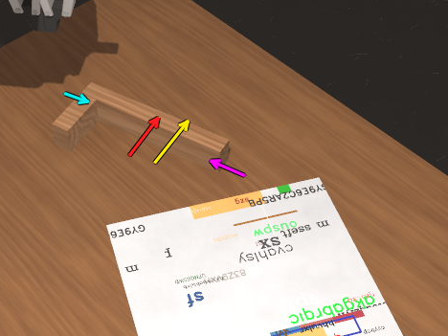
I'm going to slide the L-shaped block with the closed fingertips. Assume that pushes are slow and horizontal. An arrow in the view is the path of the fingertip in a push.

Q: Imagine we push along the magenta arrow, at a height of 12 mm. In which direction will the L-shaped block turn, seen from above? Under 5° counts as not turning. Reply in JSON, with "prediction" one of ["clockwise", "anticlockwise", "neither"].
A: {"prediction": "neither"}
